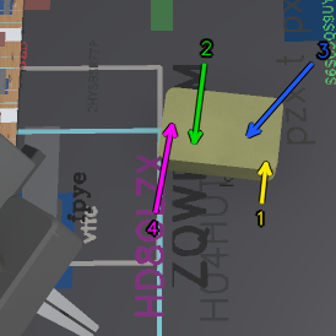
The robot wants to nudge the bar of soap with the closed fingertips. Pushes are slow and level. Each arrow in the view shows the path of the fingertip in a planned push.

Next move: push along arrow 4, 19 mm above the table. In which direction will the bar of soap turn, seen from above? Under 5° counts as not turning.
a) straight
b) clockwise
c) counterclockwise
b
